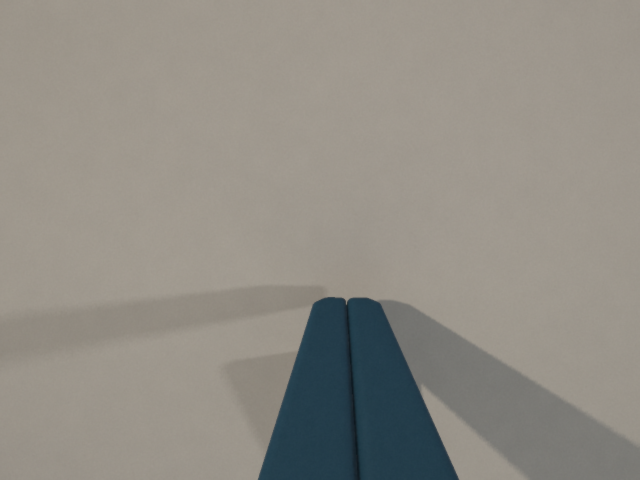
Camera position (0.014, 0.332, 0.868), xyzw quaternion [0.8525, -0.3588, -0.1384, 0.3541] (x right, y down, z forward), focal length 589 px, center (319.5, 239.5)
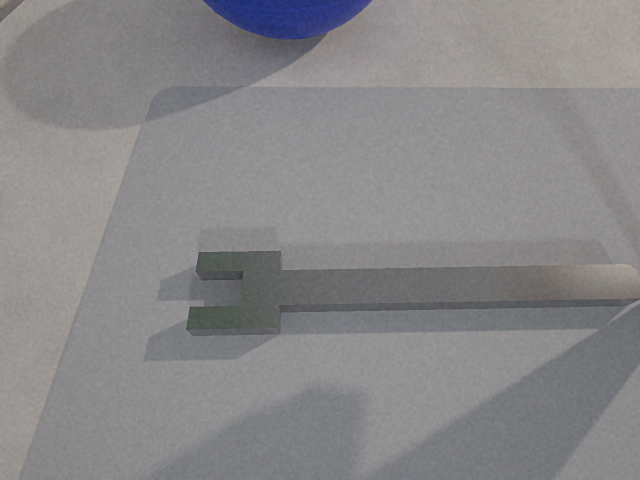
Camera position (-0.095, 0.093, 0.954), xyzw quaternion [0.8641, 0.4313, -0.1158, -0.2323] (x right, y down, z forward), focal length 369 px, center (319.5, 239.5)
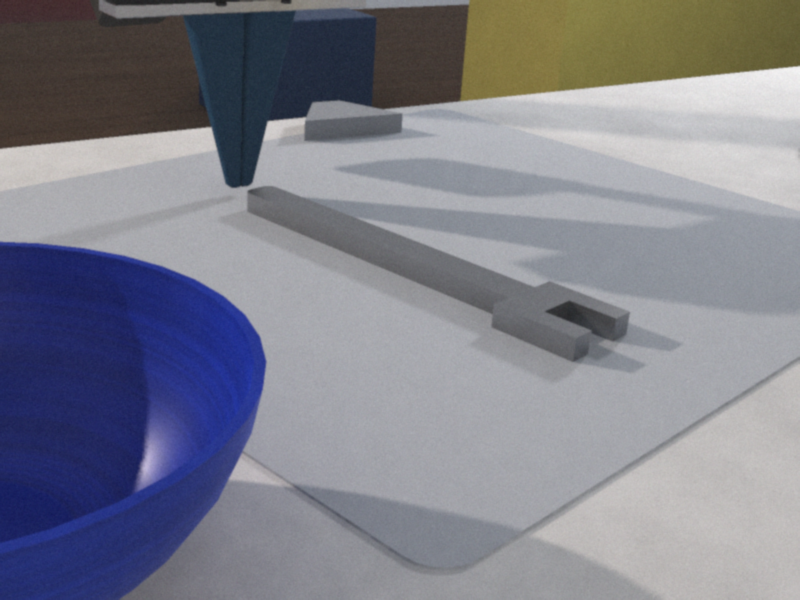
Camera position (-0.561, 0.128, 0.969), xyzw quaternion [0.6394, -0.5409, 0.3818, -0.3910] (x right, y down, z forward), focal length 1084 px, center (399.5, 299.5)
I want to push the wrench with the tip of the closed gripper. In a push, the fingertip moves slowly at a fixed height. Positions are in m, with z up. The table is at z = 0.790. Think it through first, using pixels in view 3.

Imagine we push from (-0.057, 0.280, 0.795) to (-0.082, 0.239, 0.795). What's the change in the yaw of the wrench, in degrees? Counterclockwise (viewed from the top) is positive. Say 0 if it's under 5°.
Center of mass: (423, 264)
Path: (201, 188) to (269, 213)
Looking along the push, its line passes 0.004 m right of the center of mass.
That leaves almost no lever to turn it.
Answer: 0
